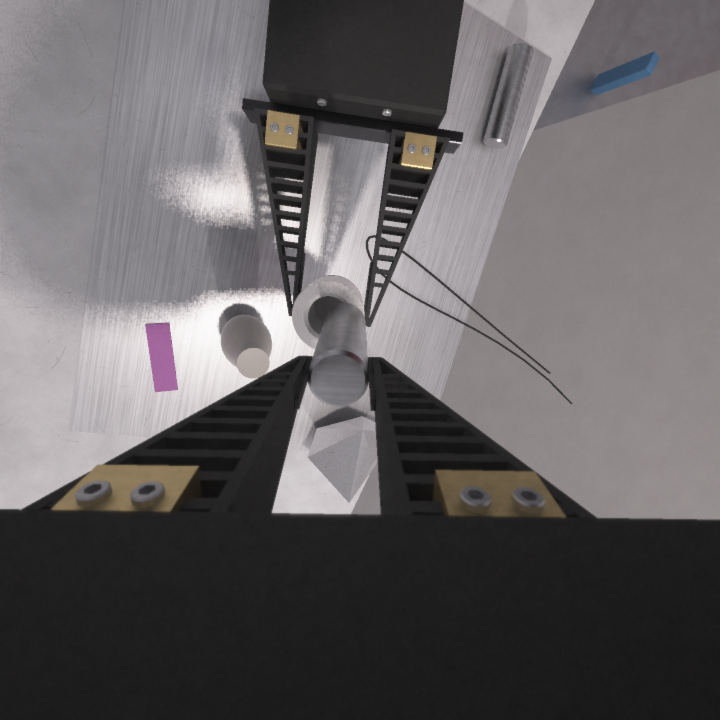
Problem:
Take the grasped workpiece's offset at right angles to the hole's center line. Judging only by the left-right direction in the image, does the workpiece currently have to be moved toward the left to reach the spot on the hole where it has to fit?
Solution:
Yes
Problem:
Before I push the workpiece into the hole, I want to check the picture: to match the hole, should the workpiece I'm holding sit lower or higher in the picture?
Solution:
higher
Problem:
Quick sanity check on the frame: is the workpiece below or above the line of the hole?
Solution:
Below
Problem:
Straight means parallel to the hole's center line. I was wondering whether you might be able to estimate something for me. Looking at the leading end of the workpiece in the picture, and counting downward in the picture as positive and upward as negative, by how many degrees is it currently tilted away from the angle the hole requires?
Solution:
-4°
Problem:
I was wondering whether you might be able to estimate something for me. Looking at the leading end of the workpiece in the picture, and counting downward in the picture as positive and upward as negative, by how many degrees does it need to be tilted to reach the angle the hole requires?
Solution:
+4°
